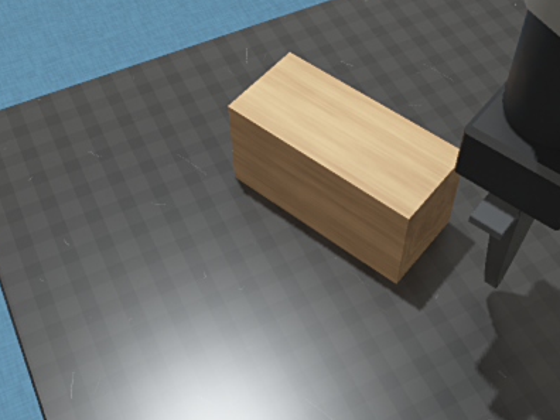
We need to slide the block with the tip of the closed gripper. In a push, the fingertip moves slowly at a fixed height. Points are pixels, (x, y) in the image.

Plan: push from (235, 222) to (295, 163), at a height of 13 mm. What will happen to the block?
It slides, and turns clockwise by about 30° (seen from above).
